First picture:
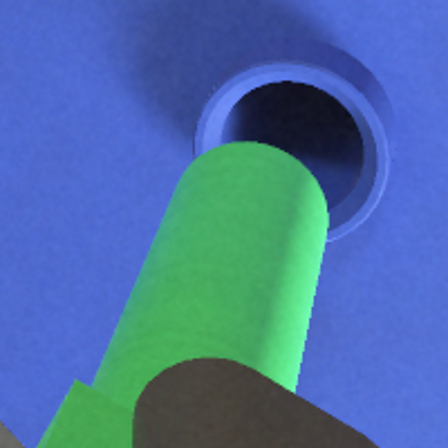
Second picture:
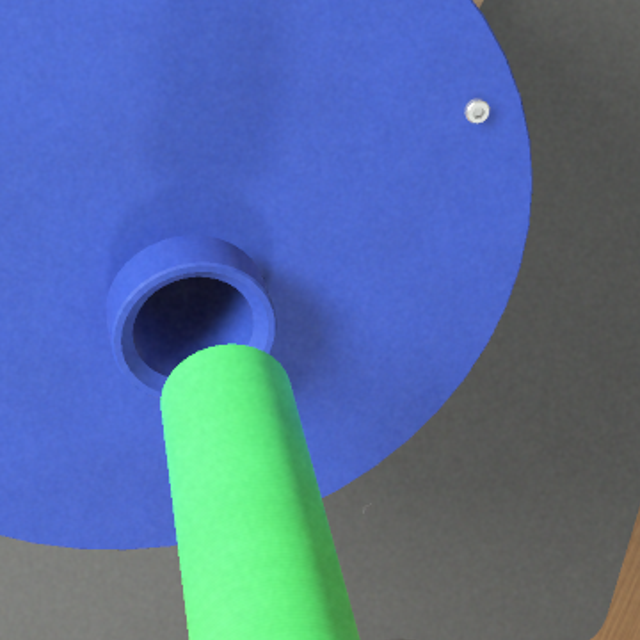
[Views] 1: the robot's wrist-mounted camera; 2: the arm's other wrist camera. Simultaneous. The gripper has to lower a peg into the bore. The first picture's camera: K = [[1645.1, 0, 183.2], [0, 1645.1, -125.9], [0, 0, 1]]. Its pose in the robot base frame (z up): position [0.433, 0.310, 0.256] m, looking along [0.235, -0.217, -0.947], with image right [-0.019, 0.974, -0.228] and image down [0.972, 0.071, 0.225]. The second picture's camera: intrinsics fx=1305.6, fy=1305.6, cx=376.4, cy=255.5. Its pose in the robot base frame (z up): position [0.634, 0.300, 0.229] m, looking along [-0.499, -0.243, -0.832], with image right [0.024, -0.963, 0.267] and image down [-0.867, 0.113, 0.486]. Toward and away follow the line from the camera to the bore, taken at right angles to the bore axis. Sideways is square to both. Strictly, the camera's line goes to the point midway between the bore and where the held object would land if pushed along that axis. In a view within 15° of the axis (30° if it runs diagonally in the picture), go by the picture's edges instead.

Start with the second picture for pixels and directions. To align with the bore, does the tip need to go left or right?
Left
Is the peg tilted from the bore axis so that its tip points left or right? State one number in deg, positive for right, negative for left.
3
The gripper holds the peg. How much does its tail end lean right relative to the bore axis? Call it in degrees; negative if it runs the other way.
-3
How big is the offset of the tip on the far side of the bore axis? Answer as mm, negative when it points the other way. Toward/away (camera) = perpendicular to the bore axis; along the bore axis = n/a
-0.1
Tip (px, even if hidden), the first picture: (251,208)
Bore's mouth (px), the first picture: (289,155)
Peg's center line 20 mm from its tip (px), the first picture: (227,284)
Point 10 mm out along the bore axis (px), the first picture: (275,186)
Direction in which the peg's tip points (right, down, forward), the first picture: [0.17, -0.23, 0.96]
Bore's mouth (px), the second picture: (195,336)
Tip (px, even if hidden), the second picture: (225,391)
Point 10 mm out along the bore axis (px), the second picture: (205,371)
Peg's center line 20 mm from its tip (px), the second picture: (242,476)
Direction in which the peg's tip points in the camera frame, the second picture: [-0.21, -0.49, 0.85]
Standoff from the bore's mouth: 16.3 mm
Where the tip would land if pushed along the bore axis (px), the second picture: (207,332)
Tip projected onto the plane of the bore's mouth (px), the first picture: (274,156)
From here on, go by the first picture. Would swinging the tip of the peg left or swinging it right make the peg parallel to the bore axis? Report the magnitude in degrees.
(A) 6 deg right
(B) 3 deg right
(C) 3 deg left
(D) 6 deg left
B
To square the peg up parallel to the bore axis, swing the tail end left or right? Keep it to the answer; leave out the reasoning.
Left
